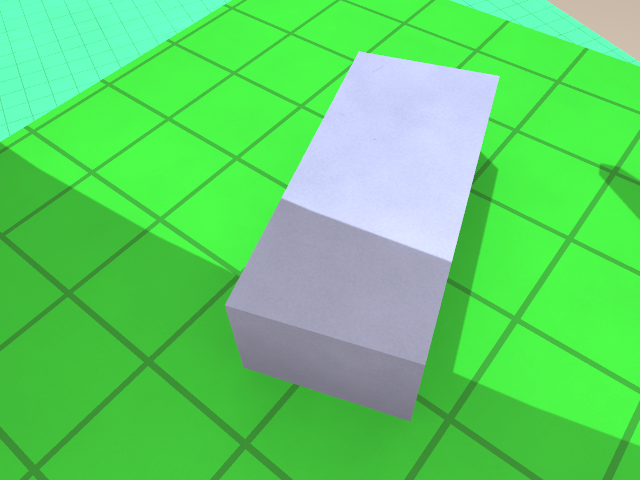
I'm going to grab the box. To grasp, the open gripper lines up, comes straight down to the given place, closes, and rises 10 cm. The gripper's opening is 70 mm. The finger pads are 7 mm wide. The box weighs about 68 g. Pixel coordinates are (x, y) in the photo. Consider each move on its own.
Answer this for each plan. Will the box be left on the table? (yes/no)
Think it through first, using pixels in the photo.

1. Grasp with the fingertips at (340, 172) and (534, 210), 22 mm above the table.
Way in: a finger hits the box at (341, 132).
Answer: yes

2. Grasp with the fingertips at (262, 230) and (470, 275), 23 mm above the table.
Way in: clear.
The fingers overlap it by 16 mm from their tips.
Width at the pads: 56 mm
Once gripped, the pads press on it head-on.
Weight: about 68 g
Center of mass: (381, 210), 22 mm horizontally from the middle of where it's gripped
The pads can hold that.
Answer: no

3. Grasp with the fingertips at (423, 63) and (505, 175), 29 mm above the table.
Way in: clear.
The fingers overlap it by 10 mm from their tips.
They meet a corner or a slope.
That's too steep for friction to hold.
Answer: yes
